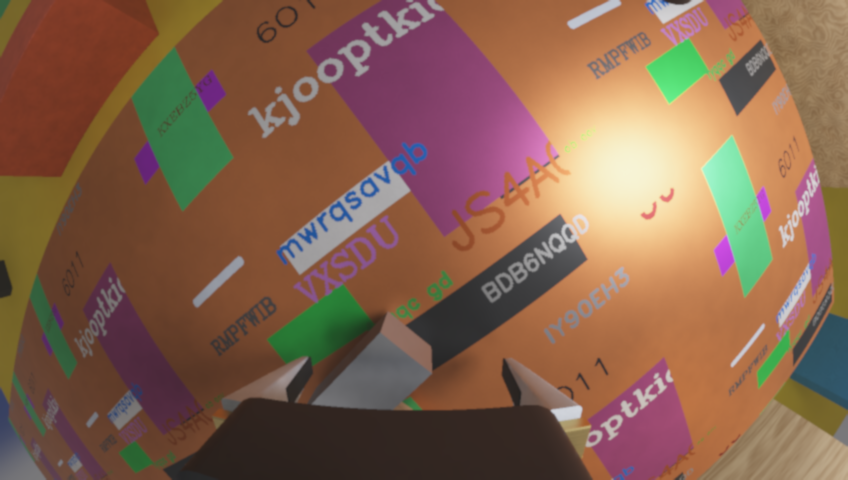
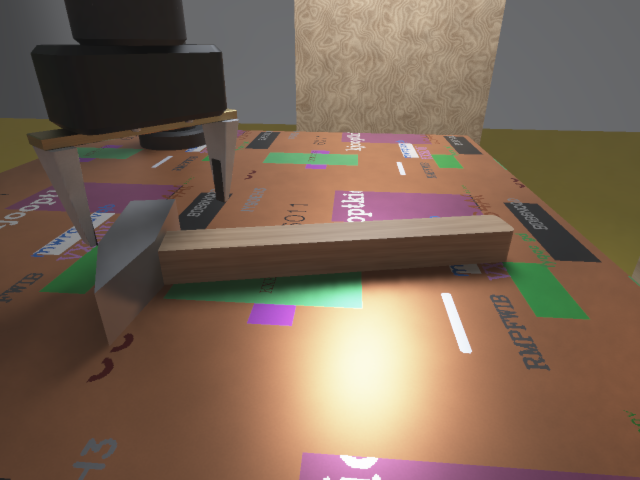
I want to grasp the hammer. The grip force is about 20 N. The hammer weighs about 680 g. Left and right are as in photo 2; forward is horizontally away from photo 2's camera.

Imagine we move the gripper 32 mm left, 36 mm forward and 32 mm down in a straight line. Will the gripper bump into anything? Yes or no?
Yes
